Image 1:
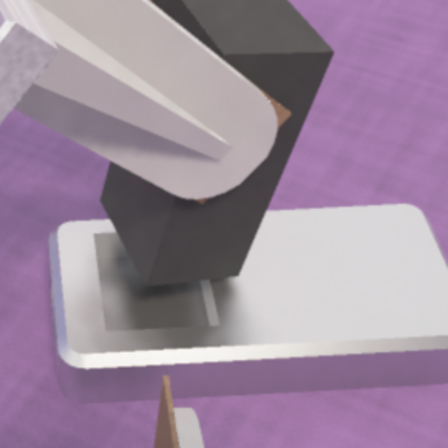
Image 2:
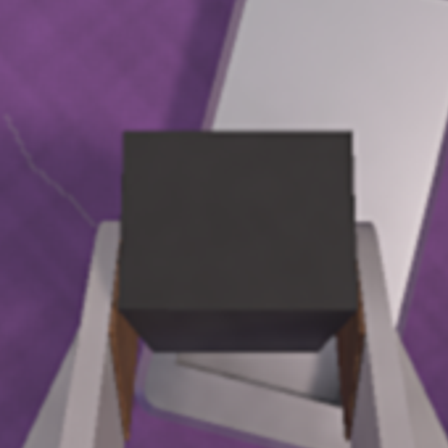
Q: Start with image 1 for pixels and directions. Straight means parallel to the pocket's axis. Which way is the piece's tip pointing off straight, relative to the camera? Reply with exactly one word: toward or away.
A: toward
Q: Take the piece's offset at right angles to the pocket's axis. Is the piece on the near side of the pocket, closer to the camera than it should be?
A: No
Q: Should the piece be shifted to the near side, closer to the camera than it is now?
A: Yes
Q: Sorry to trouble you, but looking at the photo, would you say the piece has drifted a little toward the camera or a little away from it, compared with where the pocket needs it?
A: away
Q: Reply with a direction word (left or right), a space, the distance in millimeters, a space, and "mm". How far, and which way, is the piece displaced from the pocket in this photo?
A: right 1.9 mm
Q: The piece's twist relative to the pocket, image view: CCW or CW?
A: CCW
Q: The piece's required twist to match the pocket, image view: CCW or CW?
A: CW
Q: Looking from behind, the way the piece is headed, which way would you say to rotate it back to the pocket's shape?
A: Clockwise.
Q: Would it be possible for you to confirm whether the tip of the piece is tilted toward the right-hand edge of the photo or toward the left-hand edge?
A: It is tilted toward the left-hand edge.
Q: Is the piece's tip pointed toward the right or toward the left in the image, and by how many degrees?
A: Toward the left, 10.1°
